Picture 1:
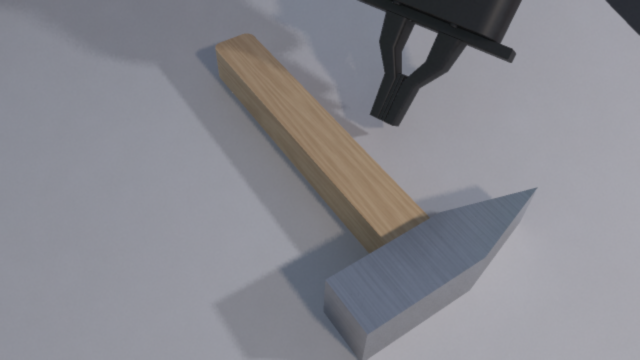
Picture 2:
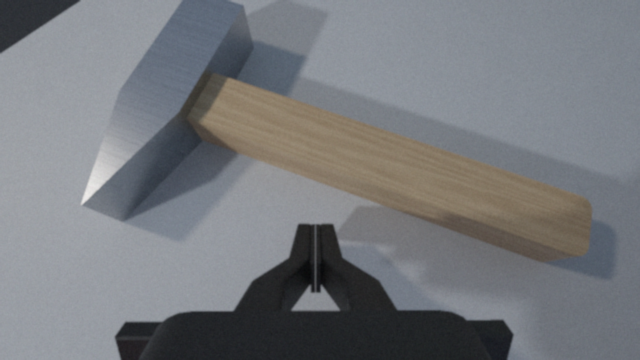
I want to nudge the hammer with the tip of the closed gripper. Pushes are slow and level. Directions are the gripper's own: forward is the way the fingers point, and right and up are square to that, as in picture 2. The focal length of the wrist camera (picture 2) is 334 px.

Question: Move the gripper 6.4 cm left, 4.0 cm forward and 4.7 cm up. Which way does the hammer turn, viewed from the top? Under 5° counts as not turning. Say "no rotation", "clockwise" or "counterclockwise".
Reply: no rotation
